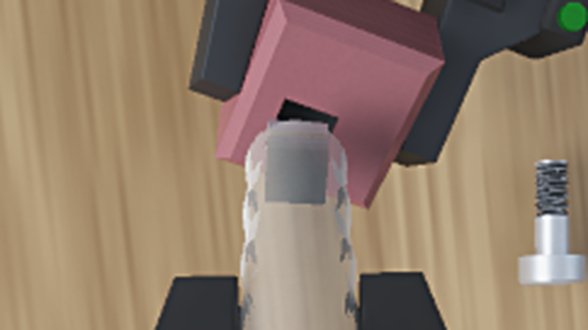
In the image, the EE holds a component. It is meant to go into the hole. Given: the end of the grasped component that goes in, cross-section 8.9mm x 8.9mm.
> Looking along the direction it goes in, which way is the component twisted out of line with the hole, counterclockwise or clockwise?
It's twisted 17.8° counterclockwise out of line.
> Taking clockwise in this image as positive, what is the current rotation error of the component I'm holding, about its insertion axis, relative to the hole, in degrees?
-17.8°
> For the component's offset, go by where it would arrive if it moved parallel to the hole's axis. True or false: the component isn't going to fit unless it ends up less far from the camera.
False
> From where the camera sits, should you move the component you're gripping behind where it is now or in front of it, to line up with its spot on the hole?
Behind
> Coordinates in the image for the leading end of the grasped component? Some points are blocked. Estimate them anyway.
[295, 147]
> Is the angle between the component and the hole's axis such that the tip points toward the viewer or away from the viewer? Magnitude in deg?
2.5 deg away
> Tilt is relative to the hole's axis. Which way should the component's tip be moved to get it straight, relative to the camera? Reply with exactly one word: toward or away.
toward
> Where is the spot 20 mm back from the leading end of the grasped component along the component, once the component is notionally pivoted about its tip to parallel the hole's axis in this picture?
[295, 220]
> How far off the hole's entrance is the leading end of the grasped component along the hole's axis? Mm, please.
8.3 mm
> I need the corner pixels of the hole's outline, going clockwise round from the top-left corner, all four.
[284, 97], [339, 117], [317, 165], [263, 146]
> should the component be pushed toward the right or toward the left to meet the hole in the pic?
toward the right
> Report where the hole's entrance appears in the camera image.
[301, 132]
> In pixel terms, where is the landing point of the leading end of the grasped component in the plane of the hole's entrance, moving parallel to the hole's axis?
[296, 120]
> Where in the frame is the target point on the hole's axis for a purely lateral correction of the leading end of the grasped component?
[301, 159]
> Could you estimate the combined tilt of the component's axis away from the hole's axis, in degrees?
2.6
